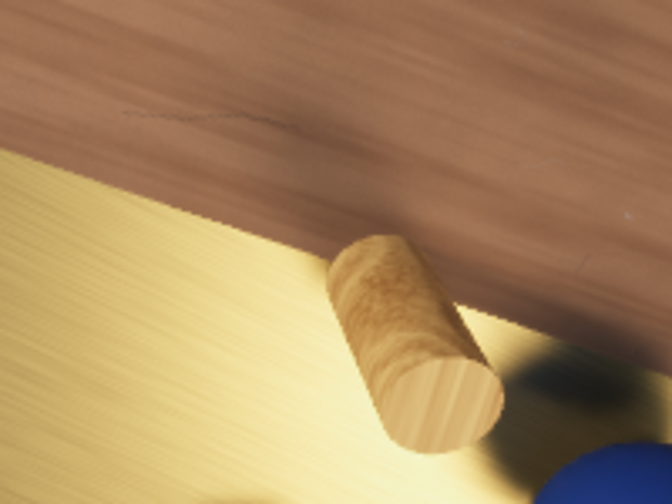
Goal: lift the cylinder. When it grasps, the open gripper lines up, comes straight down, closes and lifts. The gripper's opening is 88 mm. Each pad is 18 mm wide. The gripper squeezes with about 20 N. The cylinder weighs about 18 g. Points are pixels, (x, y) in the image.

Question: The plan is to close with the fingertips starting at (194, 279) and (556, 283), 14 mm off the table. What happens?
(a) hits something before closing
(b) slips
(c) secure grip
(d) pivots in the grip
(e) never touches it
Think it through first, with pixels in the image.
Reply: Way in: clear.
The fingers overlap it by 42 mm from their tips.
Width at the pads: 26 mm
Once gripped, the pads press on it head-on.
Weight: about 18 g
Center of mass: (407, 338), 8 mm horizontally from the middle of where it's gripped
The pads can hold that.
Answer: c
